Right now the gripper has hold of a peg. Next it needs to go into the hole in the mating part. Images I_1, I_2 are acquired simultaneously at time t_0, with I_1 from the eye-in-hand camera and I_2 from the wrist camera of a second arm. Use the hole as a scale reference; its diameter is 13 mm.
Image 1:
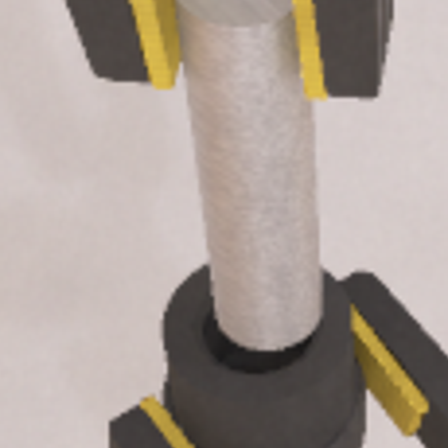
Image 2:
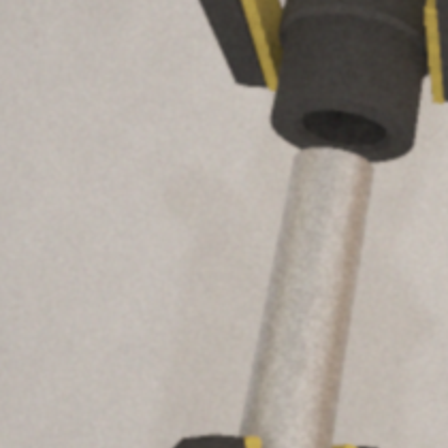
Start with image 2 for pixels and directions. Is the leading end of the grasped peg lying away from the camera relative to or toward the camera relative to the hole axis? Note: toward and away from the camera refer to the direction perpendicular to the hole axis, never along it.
toward
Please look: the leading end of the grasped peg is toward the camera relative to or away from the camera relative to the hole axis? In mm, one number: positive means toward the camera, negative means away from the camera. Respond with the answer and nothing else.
3.1
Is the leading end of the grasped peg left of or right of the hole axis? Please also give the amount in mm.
left, 0.5 mm
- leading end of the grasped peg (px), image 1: x=269, y=306
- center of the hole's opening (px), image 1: x=258, y=323
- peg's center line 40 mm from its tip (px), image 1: x=247, y=58
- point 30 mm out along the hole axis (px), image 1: x=242, y=156
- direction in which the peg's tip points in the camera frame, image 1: [-0.10, 0.62, 0.78]
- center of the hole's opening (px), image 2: x=343, y=133
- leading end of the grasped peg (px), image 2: x=334, y=165
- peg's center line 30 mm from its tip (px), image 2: x=299, y=365
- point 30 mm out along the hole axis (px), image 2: x=310, y=320
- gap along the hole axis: 7.0 mm
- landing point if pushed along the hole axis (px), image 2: x=341, y=124
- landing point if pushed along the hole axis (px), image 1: x=272, y=341
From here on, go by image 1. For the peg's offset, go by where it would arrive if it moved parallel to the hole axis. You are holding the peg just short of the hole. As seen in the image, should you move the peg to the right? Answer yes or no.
No
